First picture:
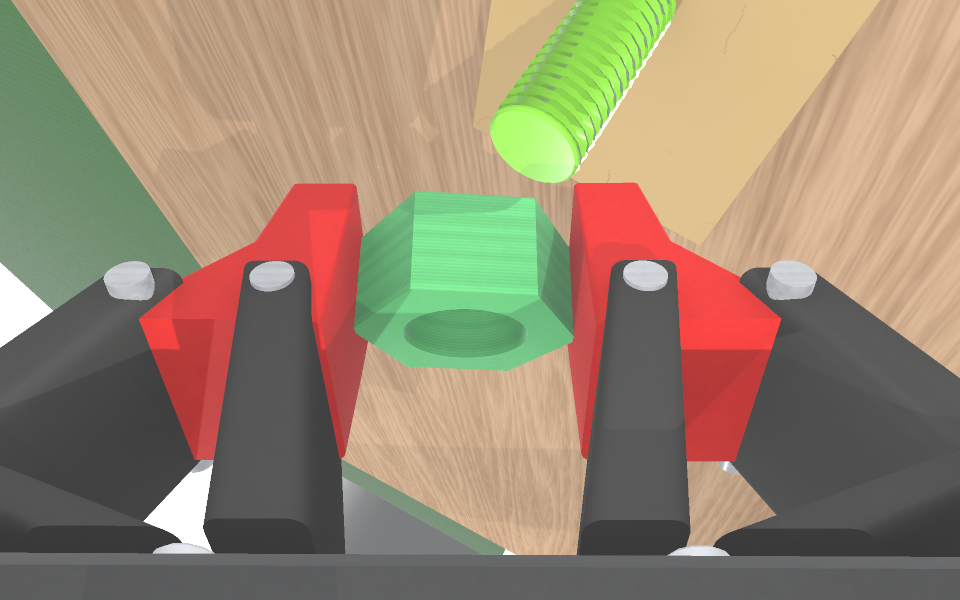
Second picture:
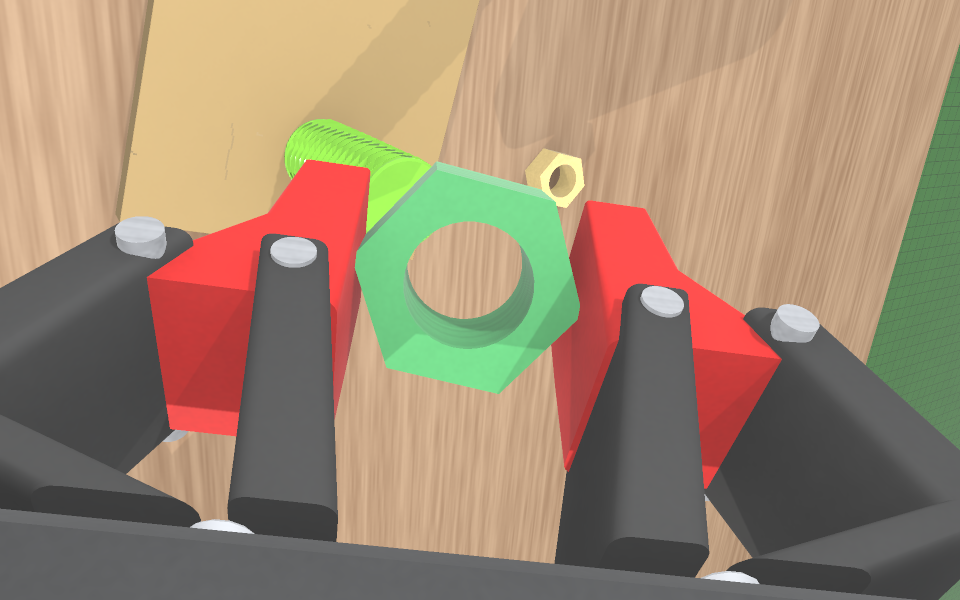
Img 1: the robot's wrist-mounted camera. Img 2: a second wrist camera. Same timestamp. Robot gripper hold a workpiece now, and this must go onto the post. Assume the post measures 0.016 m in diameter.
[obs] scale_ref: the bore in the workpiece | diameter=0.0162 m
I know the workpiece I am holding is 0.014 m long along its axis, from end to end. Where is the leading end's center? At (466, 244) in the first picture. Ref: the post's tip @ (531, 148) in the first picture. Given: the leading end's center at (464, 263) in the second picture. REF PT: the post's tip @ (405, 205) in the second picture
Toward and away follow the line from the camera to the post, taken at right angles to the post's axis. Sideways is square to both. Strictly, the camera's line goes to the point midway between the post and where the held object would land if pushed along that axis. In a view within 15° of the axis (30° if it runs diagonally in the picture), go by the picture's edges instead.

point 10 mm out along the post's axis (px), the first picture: (500, 193)
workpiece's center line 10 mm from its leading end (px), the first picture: (465, 310)
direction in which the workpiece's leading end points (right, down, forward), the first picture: [0.01, -0.90, 0.43]
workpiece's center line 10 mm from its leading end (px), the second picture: (467, 279)
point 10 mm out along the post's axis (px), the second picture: (434, 221)
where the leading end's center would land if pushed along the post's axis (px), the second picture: (397, 222)
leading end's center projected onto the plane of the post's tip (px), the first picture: (539, 138)
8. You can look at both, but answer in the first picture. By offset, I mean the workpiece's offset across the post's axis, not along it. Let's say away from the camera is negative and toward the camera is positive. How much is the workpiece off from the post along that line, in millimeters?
+3.1 mm
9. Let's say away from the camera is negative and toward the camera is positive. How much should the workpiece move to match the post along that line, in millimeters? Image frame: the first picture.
-3.1 mm
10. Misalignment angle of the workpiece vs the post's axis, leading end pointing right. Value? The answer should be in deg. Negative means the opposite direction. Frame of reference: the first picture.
-28.6
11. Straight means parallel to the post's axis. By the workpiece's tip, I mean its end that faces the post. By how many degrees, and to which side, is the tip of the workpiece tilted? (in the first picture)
28.6° to the left
